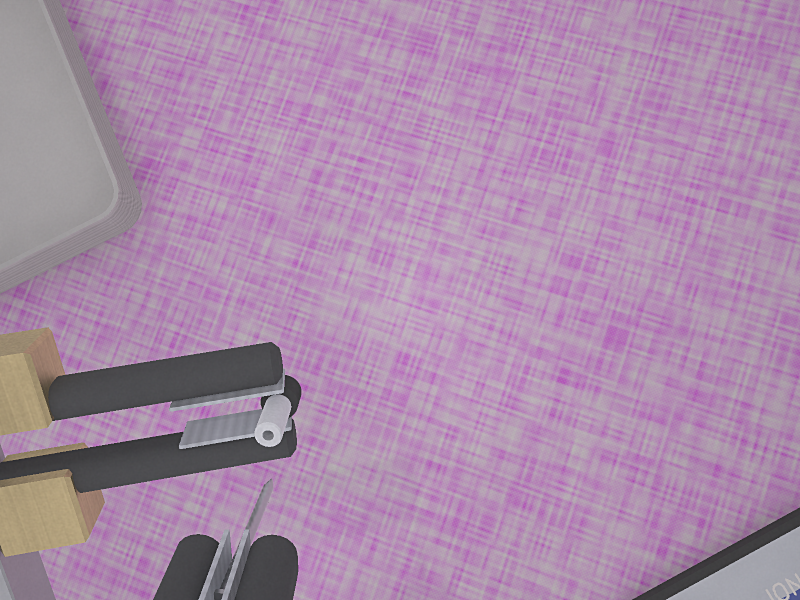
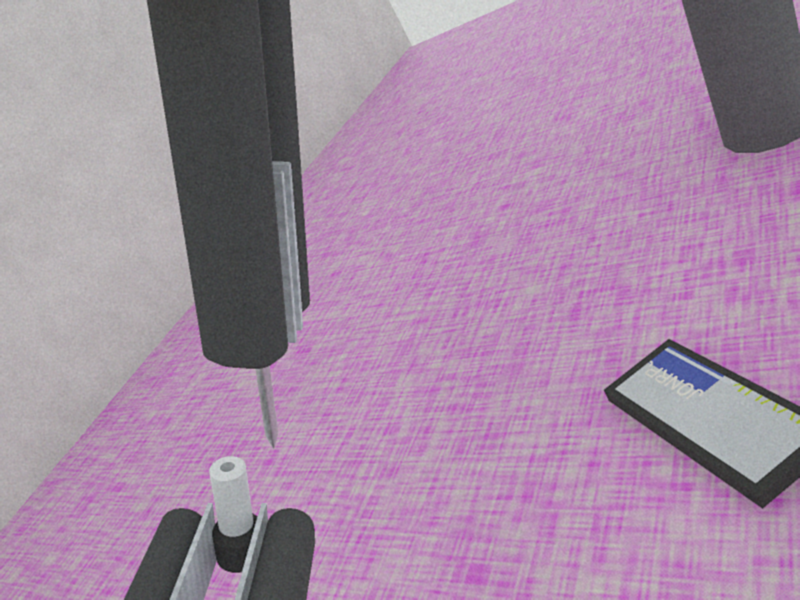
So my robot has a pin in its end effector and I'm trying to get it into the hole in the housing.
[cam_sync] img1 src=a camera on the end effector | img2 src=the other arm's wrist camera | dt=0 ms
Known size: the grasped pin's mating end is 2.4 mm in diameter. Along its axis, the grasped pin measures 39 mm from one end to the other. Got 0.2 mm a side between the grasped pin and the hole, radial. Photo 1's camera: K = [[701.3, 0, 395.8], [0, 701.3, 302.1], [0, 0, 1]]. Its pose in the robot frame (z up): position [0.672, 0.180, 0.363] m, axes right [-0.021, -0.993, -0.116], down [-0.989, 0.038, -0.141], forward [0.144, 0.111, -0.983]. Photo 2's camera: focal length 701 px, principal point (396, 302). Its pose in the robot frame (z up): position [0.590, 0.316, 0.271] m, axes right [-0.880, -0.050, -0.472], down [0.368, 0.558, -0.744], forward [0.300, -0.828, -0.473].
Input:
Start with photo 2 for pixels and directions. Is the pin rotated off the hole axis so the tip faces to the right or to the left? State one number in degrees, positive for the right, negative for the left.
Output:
1
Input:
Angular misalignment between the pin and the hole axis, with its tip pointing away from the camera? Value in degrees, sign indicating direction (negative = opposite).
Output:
3
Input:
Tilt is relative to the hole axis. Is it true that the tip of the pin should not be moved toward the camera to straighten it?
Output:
No
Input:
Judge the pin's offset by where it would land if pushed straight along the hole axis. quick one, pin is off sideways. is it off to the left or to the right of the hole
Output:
to the right
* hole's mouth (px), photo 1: (268, 435)
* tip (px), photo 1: (271, 478)
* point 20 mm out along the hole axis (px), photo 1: (250, 486)
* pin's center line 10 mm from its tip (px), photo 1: (260, 505)
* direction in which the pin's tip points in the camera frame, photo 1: [0.07, -0.34, 0.94]
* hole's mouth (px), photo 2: (227, 466)
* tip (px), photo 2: (273, 447)
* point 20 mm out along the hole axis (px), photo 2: (213, 376)
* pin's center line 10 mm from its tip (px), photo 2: (267, 405)
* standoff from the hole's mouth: 4.4 mm
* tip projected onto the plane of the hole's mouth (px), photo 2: (275, 466)
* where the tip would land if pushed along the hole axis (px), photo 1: (275, 468)
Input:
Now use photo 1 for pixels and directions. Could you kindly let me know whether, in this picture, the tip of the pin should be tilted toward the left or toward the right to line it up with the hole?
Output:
The tip should be tilted toward the left.
